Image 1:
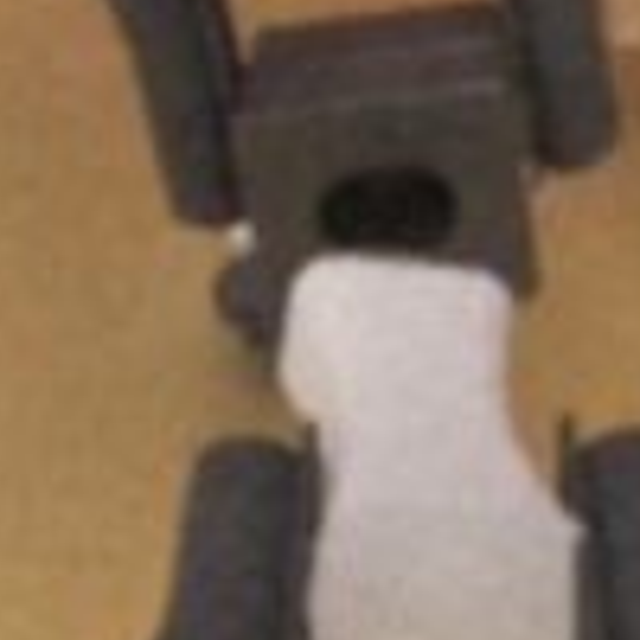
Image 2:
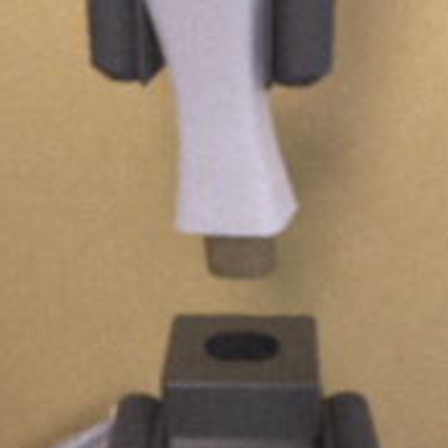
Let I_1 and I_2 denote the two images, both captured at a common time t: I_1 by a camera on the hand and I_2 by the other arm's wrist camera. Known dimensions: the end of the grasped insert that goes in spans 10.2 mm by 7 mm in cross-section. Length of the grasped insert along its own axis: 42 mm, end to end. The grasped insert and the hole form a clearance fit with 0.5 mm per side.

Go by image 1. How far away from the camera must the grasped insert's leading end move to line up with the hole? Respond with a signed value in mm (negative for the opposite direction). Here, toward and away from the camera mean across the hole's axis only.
-1

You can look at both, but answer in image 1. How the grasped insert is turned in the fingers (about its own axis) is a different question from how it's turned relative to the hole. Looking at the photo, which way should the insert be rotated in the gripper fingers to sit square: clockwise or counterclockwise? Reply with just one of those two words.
counterclockwise

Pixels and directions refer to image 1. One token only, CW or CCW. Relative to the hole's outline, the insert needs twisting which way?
CCW
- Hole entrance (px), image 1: (388, 212)
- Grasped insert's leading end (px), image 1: (387, 294)
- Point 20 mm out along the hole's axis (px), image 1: (384, 324)
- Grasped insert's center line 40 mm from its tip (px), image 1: (445, 582)
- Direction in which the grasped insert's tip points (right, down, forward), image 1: [-0.09, -0.30, 0.95]
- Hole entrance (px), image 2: (242, 346)
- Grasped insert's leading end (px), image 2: (242, 268)
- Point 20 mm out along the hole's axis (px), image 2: (240, 220)
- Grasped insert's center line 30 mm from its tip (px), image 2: (216, 59)
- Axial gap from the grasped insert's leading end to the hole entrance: 12 mm
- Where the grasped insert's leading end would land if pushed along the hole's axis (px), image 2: (243, 340)
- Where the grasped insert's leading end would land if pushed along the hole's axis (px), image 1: (389, 229)
